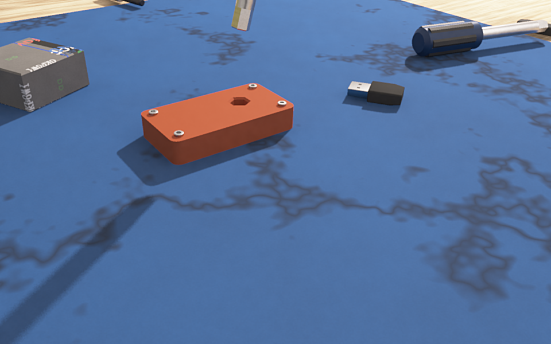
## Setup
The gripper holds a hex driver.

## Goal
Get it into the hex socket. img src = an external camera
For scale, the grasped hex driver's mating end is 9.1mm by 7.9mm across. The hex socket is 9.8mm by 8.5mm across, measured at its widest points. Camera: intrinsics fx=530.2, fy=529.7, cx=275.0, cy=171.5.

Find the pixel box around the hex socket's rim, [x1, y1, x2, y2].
[230, 97, 248, 104]

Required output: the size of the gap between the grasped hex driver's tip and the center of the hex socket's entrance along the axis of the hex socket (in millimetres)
38 mm

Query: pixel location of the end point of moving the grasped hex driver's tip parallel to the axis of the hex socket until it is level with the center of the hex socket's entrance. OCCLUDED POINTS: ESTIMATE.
[241, 102]

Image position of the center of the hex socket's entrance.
[239, 101]

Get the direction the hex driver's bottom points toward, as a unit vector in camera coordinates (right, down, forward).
[-0.24, 0.90, 0.37]

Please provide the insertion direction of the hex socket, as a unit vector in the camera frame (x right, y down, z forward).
[-0.02, 0.85, 0.53]

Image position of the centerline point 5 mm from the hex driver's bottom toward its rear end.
[242, 18]

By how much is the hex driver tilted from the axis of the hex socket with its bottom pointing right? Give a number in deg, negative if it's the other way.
-13

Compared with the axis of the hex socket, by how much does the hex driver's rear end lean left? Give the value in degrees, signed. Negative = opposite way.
-13
